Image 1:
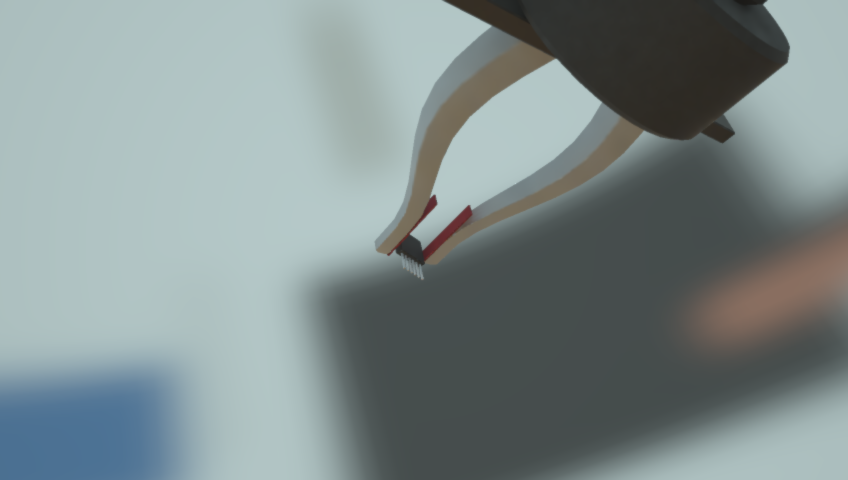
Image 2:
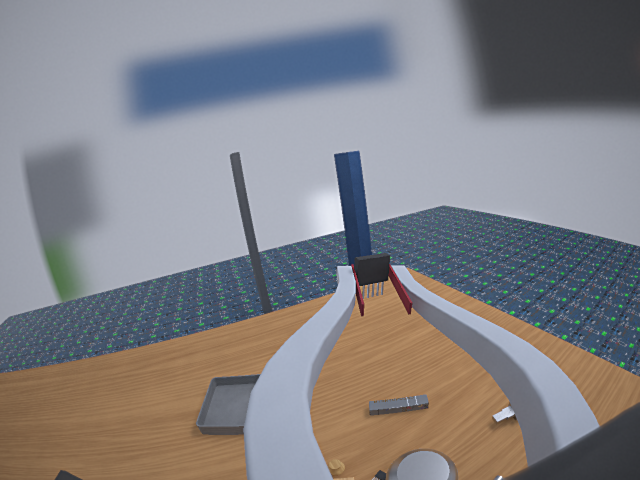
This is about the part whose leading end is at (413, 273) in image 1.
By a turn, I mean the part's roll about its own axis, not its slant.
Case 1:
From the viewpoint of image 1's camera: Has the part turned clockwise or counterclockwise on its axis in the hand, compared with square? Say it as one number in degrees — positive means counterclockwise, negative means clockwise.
-21.3
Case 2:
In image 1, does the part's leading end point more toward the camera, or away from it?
toward
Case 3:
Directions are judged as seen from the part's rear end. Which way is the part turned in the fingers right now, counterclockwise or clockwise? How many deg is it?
21.3° counterclockwise
